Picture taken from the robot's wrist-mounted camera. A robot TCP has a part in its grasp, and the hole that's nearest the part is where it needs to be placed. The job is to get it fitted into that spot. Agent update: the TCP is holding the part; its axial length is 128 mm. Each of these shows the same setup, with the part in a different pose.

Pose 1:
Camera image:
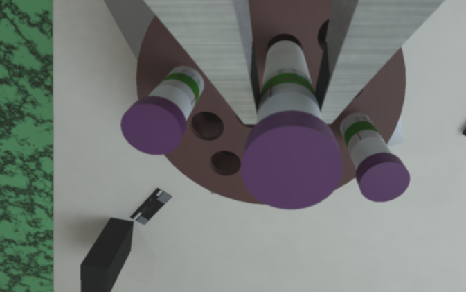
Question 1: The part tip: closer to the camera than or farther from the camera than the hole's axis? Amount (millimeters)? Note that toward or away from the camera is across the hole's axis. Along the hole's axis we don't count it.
1.9 mm farther
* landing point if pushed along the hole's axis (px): (284, 55)
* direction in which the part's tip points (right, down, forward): [-0.02, -0.46, 0.89]

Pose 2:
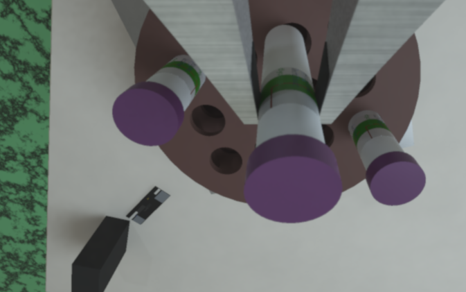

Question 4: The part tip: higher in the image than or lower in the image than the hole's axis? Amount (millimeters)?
0.0 mm
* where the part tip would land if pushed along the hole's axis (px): (284, 43)
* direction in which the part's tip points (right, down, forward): [-0.03, -0.58, 0.81]

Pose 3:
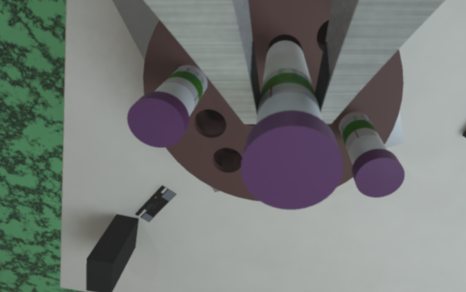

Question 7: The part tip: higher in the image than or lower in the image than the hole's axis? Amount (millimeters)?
0.0 mm
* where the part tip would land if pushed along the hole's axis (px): (284, 52)
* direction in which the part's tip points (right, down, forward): [-0.02, -0.46, 0.89]
